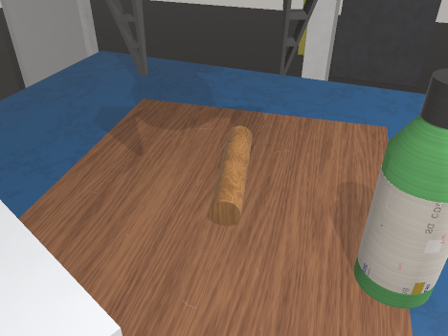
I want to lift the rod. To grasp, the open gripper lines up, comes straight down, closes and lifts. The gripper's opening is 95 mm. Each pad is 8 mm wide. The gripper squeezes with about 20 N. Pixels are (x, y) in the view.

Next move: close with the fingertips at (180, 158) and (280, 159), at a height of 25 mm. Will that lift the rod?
No.
